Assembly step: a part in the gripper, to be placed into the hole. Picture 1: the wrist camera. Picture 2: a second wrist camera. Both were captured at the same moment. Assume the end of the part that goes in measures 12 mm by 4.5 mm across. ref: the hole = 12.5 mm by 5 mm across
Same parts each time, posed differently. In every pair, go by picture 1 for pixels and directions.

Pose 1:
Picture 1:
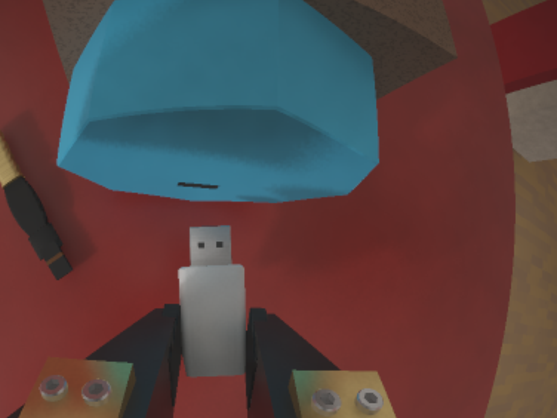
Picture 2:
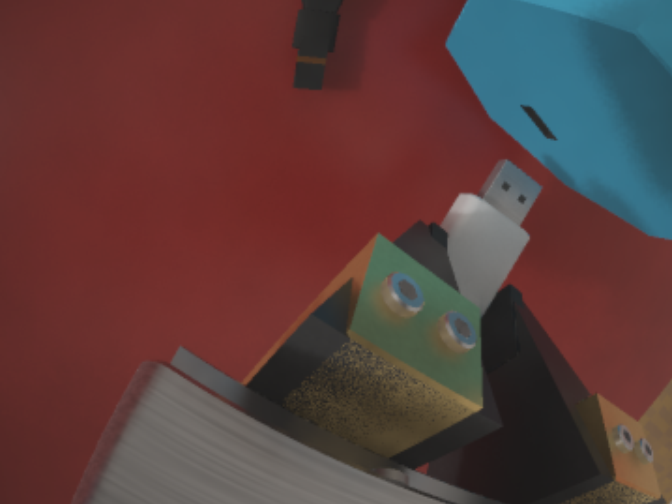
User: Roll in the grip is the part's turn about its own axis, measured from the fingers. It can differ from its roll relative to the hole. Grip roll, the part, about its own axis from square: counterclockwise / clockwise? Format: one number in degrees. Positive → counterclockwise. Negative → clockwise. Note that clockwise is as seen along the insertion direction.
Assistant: 0

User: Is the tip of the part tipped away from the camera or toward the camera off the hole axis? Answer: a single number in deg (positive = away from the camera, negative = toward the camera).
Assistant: 5

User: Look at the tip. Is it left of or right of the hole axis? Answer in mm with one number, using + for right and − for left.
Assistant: 4

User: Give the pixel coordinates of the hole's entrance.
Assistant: (198, 185)

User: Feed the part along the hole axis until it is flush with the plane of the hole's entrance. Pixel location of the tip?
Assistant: (212, 185)

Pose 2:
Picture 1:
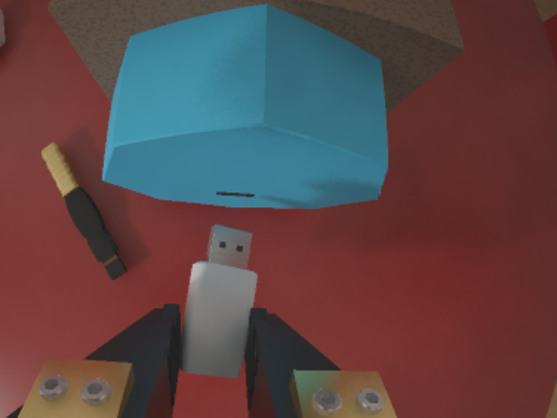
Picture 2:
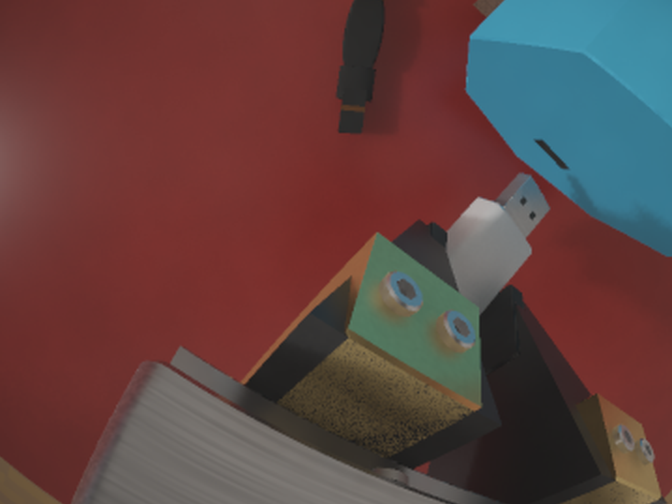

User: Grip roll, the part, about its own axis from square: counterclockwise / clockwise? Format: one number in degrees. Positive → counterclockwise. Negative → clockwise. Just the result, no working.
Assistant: -15

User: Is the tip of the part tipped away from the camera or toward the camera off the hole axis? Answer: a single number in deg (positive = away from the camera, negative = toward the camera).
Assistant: 8

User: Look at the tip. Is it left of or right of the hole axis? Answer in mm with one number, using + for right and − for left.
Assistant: 0

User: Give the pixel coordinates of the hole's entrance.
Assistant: (235, 194)

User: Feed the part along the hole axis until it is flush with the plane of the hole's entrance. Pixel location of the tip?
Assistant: (234, 189)

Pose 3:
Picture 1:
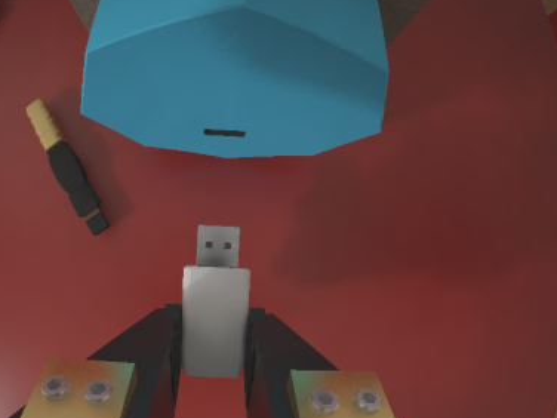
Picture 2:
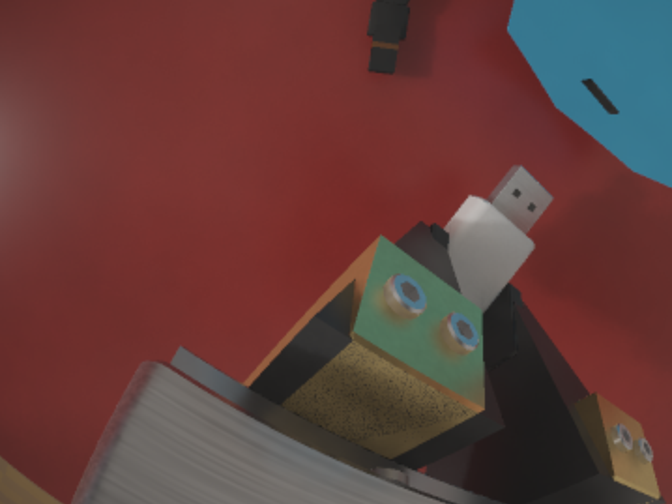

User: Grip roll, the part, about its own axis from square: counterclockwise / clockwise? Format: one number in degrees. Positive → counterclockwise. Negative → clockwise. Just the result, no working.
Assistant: 0

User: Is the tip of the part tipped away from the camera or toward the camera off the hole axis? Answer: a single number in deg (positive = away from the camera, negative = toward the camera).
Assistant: 0

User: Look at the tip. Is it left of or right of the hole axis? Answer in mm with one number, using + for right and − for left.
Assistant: 0

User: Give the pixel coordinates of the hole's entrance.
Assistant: (224, 133)

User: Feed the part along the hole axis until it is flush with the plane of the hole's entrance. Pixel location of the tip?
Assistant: (224, 133)

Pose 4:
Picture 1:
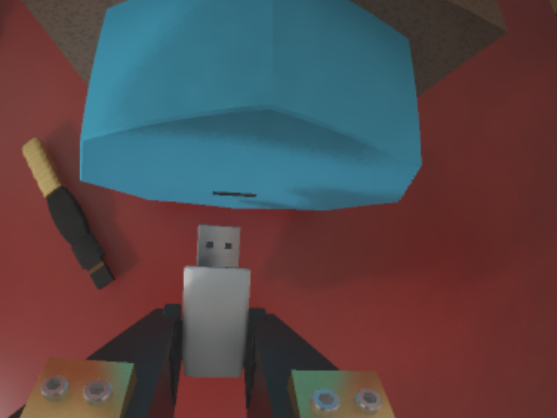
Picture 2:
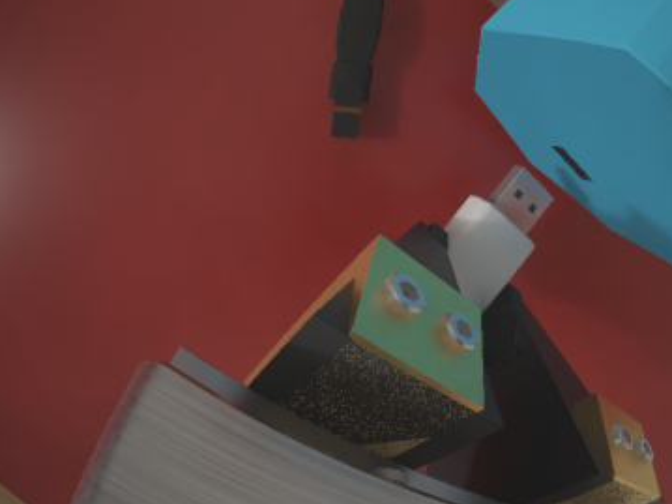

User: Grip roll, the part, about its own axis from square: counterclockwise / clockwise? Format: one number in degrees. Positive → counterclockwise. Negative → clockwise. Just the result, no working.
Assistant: -6

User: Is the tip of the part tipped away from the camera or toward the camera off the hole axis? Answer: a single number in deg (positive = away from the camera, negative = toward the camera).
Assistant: 0

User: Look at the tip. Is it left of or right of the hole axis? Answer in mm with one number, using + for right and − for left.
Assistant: -4

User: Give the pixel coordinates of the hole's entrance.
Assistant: (234, 194)

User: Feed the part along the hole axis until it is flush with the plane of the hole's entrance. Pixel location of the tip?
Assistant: (220, 195)
